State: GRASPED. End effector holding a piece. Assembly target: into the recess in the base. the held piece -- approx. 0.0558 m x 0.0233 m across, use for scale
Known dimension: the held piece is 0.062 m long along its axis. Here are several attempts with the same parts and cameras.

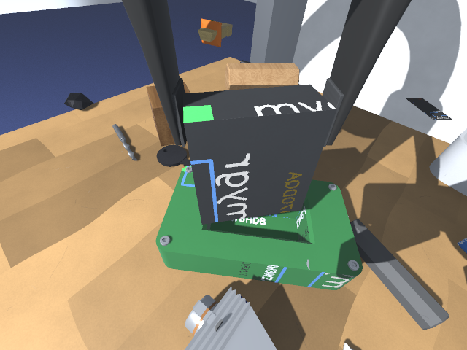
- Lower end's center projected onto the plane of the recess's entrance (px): (246, 211)

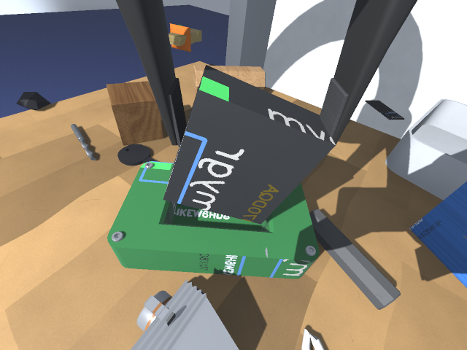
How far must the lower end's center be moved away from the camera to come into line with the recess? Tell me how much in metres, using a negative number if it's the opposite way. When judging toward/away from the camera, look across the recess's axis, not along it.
0.0019
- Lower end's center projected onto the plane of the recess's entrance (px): (215, 207)

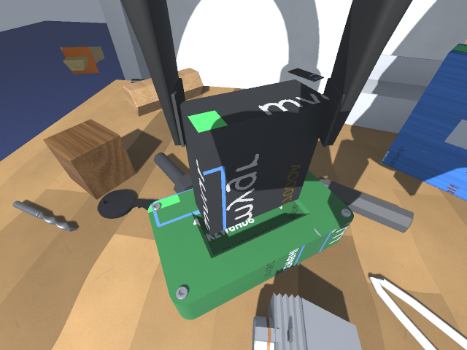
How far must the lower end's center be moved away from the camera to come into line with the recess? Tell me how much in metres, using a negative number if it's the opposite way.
-0.0010
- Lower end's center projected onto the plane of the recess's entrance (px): (246, 210)

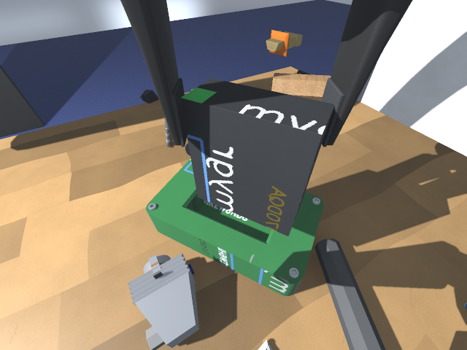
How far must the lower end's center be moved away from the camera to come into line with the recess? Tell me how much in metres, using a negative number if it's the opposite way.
0.0136
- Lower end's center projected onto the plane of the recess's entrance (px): (247, 222)
